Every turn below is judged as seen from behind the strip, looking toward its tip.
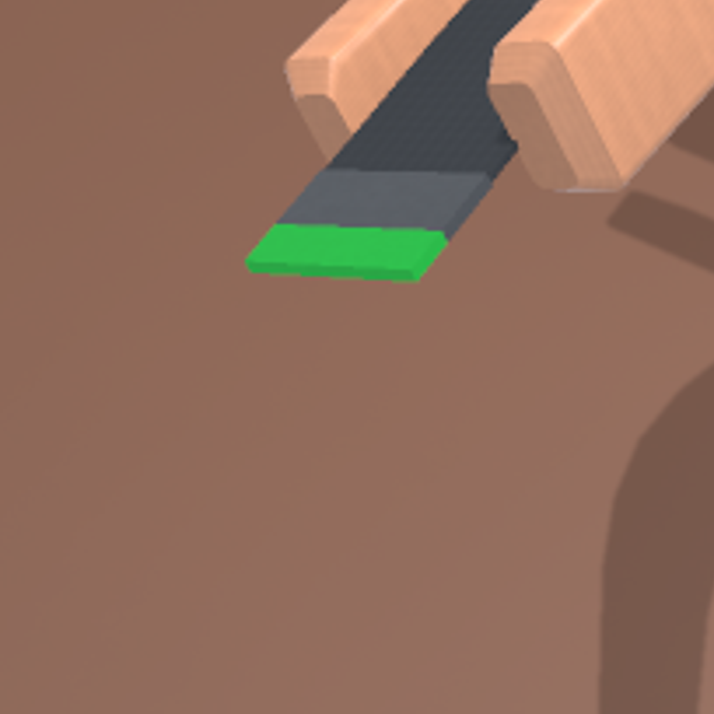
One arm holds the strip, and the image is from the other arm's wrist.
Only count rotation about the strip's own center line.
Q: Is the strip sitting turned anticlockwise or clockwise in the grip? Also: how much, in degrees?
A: Anticlockwise, 5°
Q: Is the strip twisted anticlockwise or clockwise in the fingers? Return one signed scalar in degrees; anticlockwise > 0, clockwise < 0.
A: 5
